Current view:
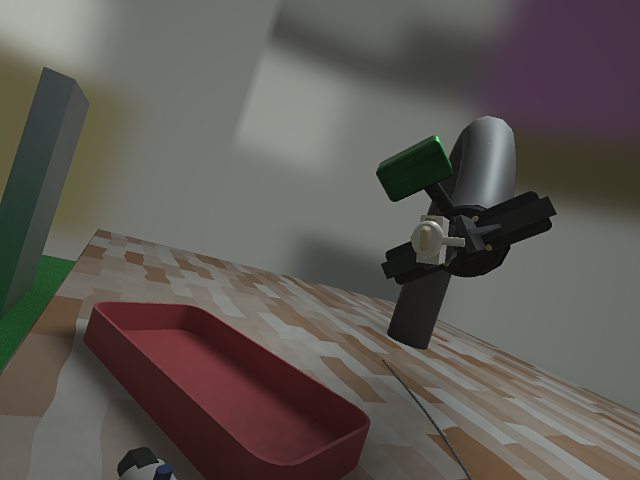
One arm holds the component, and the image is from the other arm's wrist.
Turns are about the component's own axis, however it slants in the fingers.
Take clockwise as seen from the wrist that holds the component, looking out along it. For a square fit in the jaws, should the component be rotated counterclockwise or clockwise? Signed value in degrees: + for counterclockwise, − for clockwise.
-29
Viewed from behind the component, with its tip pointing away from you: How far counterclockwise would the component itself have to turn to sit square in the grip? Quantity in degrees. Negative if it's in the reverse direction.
-29
